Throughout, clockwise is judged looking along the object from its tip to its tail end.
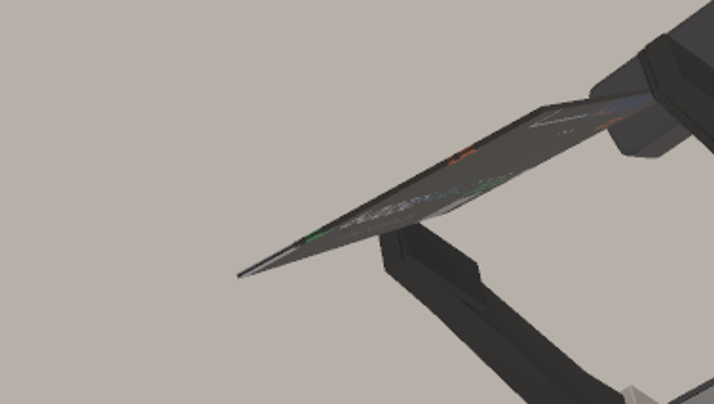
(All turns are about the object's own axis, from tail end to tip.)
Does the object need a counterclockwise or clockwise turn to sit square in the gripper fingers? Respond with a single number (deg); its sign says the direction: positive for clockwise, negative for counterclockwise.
-5
